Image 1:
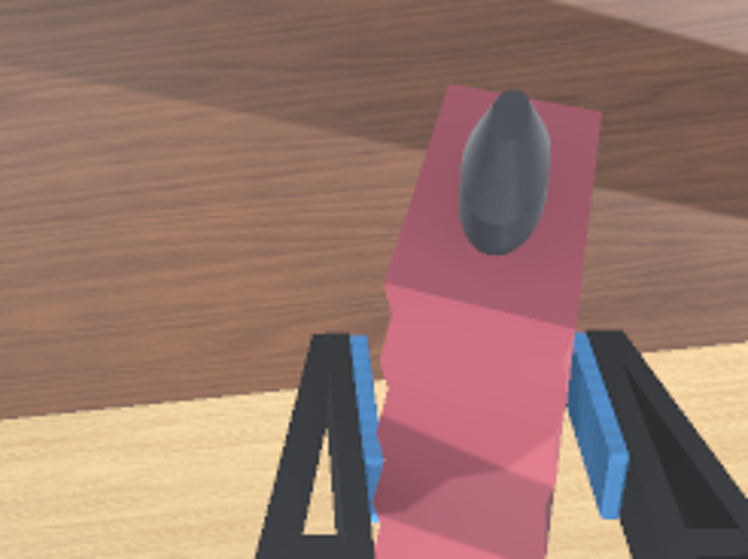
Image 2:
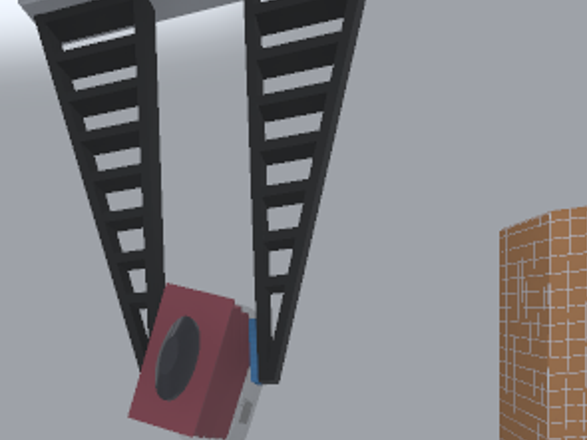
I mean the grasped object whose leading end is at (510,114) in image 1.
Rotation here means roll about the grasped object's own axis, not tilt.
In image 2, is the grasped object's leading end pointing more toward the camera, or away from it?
Toward
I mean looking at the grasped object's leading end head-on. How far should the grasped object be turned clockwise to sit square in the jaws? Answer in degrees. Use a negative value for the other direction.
-20
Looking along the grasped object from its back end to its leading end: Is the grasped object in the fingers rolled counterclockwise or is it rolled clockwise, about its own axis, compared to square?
Counterclockwise
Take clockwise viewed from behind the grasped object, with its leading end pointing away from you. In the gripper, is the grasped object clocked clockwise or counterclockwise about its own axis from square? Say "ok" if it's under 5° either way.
Counterclockwise
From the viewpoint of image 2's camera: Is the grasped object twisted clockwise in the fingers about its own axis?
Yes
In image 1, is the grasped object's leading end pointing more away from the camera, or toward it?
Toward
